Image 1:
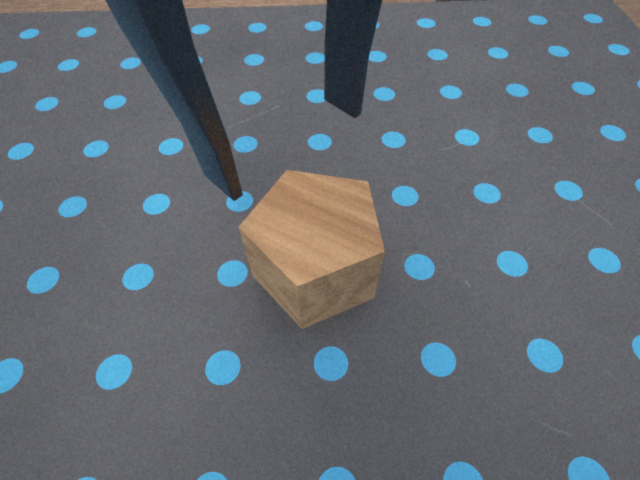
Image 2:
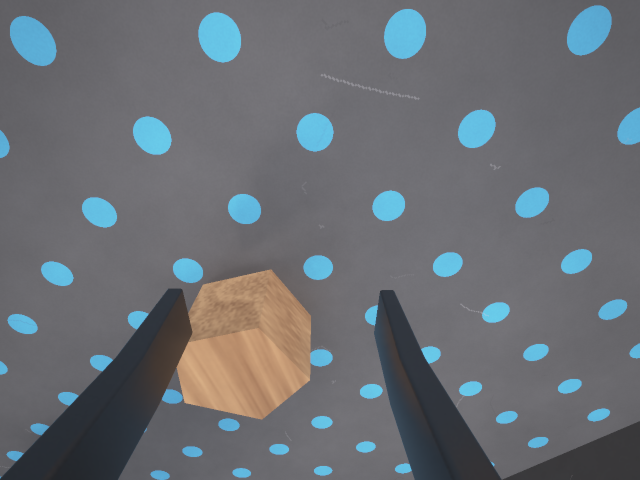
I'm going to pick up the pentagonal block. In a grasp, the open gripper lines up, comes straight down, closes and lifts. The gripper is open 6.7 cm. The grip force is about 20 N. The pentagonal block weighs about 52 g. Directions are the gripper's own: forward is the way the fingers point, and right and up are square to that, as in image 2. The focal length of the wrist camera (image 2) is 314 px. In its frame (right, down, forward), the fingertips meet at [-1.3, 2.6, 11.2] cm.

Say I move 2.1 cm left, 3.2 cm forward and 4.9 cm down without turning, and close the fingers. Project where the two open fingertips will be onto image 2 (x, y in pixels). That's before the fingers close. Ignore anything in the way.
[185, 343] and [315, 344]

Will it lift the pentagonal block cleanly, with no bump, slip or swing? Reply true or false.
true
